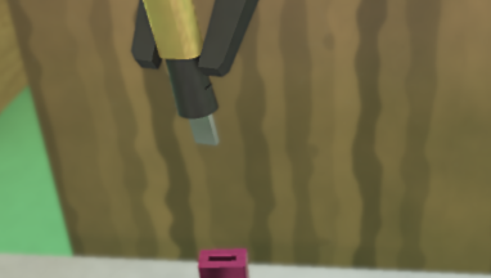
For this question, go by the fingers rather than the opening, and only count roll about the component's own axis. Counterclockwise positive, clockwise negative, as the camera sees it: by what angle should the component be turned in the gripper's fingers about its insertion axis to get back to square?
14°
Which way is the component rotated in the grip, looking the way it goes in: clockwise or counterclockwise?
clockwise
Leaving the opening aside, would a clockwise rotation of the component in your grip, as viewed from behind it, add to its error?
Yes
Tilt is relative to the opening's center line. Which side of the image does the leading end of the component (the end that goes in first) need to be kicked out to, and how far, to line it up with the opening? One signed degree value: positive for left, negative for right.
7°
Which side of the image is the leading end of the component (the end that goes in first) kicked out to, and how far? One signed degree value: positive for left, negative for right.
-7°
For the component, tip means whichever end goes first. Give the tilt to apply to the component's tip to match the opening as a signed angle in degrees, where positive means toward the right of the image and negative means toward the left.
-7°
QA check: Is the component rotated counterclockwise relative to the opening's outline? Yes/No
No
